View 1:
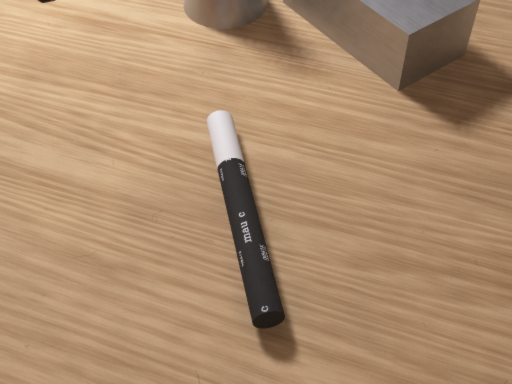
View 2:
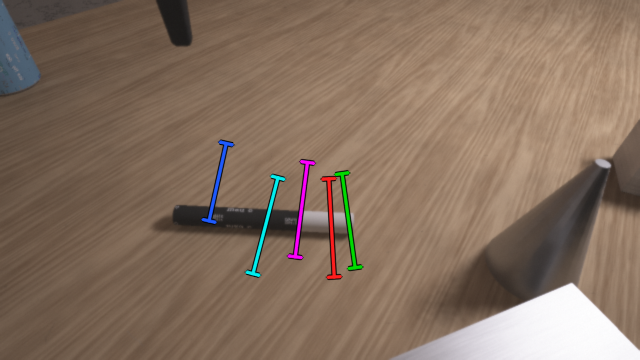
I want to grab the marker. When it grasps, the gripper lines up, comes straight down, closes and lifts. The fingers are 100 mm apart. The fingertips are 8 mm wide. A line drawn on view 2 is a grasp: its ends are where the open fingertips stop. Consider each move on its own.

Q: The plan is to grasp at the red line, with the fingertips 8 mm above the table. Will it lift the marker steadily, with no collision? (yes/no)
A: yes

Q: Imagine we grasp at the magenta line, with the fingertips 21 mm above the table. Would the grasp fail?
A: Yes

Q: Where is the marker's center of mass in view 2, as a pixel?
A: (264, 219)

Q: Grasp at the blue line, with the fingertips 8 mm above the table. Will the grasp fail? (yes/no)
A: yes
